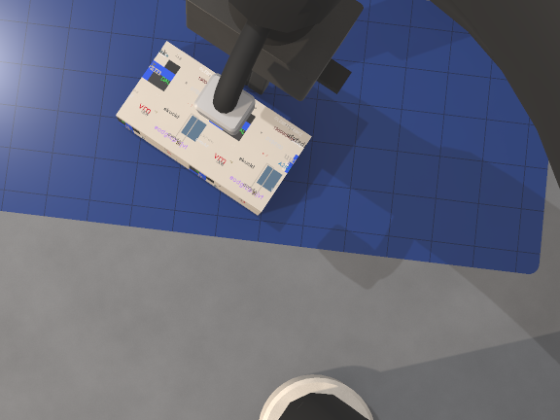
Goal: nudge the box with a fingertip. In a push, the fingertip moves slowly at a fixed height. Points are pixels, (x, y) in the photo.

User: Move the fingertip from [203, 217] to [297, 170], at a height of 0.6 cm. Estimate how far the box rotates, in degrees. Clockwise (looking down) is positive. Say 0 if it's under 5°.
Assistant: -33
